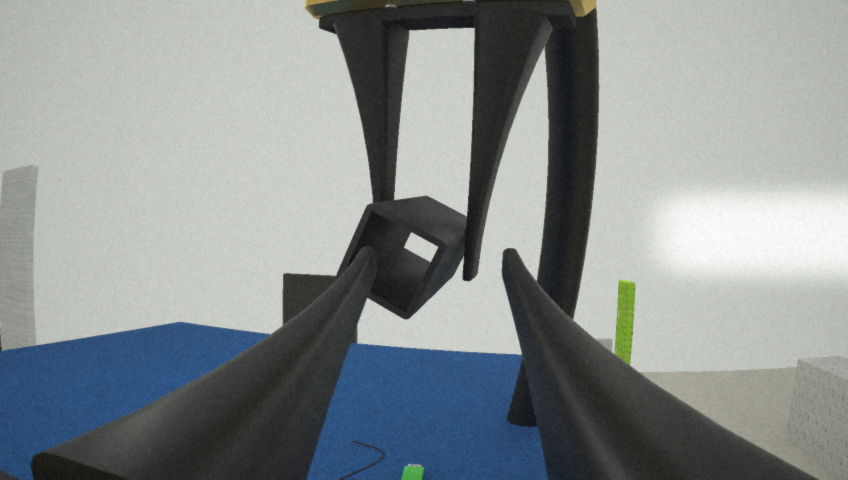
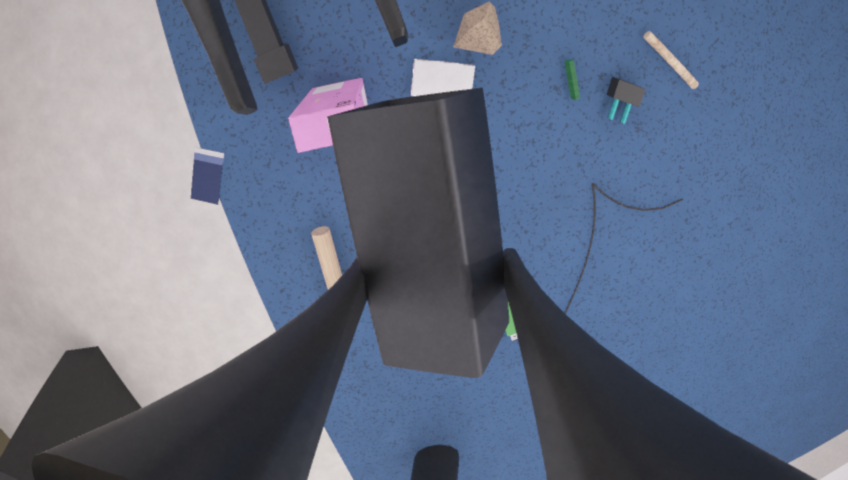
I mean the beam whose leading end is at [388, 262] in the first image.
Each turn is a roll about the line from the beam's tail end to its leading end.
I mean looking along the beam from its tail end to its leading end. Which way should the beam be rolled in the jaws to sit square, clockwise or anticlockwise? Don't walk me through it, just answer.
clockwise
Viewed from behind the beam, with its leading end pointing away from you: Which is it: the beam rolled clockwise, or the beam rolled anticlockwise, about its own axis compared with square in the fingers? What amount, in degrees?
22° anticlockwise
